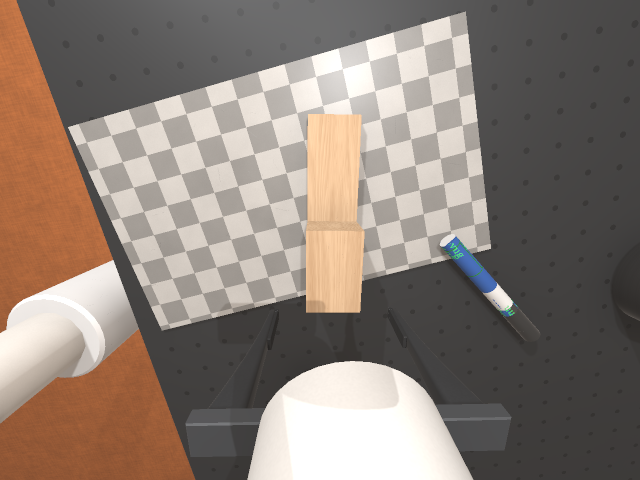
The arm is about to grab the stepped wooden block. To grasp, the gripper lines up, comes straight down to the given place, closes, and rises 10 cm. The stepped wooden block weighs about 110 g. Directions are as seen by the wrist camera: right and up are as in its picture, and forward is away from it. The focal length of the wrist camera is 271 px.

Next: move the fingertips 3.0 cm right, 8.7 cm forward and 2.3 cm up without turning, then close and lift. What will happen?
A finger hits the stepped wooden block on the way in.

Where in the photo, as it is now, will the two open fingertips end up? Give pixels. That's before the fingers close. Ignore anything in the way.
[326, 262] and [396, 261]

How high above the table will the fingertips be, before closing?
1.6 cm
